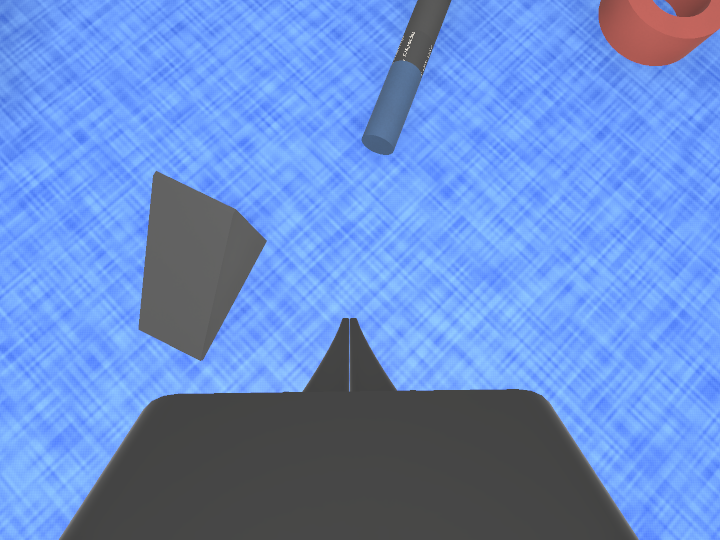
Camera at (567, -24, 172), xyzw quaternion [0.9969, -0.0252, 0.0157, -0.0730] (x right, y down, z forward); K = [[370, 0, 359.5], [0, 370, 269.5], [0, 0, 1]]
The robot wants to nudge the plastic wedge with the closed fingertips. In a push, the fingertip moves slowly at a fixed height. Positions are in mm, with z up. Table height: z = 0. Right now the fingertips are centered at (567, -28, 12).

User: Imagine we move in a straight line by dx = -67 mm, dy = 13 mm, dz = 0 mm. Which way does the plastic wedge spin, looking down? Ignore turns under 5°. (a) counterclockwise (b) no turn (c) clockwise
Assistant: c
